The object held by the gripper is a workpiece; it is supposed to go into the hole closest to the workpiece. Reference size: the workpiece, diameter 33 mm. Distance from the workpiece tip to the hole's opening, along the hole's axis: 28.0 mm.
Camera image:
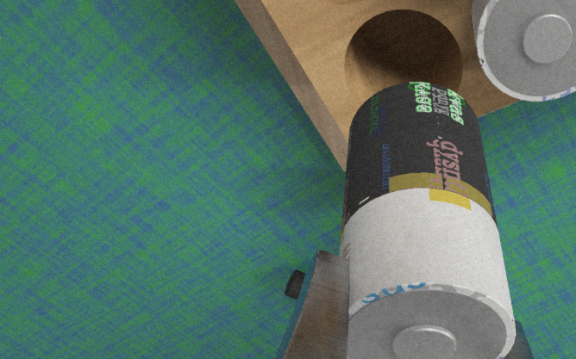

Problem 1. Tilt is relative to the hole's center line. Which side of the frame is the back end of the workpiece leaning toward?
Right
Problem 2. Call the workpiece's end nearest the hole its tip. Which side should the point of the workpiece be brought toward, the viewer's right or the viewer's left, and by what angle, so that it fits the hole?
The viewer's right, 2.8°
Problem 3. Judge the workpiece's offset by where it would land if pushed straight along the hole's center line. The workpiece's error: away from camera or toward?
Away from the camera.
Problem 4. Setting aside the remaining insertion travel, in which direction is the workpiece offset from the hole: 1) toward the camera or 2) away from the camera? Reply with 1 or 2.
2
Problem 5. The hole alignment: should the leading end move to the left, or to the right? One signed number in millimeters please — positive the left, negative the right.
4
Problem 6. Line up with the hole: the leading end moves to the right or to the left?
left
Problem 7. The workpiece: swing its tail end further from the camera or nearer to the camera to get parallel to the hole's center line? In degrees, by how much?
nearer, 5.8 degrees
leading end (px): (414, 139)
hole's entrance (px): (403, 70)
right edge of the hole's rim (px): (462, 73)
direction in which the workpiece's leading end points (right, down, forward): [-0.01, -0.74, 0.67]
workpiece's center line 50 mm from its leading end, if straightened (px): (410, 276)
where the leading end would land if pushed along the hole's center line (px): (415, 89)
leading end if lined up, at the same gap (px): (400, 118)
